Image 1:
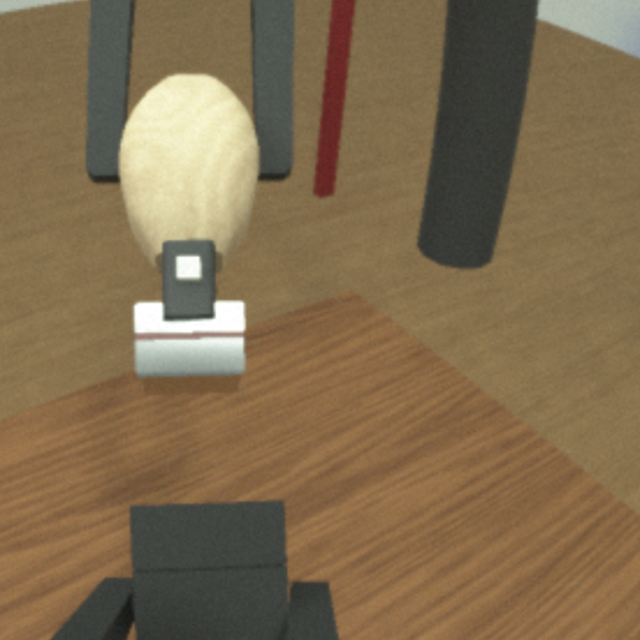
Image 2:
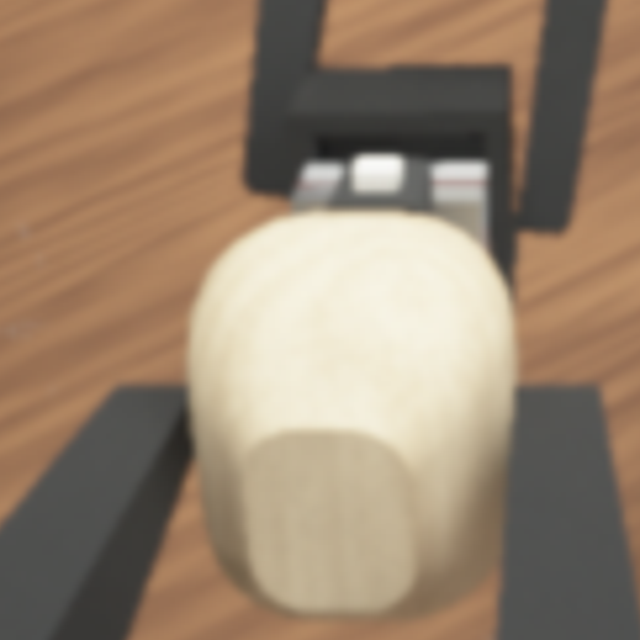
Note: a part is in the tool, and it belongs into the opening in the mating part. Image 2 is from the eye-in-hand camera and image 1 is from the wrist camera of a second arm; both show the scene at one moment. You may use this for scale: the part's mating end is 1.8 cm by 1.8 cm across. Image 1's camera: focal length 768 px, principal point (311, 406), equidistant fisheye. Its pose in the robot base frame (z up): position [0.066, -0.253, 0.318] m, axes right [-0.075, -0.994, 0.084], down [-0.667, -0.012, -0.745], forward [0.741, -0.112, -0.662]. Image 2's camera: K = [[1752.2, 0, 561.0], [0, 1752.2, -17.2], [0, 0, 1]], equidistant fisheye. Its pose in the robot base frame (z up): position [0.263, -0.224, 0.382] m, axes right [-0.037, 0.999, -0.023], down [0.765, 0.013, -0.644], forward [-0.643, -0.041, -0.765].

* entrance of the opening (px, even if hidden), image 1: (206, 505)
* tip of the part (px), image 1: (191, 385)
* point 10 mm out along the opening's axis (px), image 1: (204, 449)
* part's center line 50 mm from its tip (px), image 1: (189, 134)
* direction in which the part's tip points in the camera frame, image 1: [0.05, 0.99, -0.15]
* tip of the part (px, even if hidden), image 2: (400, 247)
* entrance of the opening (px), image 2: (400, 218)
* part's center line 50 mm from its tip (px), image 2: (344, 465)
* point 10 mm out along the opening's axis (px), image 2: (392, 247)
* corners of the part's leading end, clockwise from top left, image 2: (313, 168), (481, 166), (486, 323), (323, 324)
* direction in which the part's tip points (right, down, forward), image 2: [0.00, -0.19, 0.98]
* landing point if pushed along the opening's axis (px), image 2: (416, 185)
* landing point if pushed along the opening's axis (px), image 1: (194, 504)
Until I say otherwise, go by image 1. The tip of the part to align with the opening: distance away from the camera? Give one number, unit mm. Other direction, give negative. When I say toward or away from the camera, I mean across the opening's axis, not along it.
3.9
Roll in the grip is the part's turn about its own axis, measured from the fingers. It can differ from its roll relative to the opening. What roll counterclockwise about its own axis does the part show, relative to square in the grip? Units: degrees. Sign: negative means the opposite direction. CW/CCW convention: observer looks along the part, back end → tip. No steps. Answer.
0
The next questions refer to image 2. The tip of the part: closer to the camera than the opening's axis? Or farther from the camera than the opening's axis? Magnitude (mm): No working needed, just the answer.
closer, 4.4 mm
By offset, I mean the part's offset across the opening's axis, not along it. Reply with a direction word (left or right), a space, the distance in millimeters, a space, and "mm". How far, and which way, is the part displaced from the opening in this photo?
right 0.8 mm
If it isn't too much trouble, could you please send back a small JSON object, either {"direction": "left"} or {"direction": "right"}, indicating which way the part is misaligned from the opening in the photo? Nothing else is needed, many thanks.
{"direction": "right"}
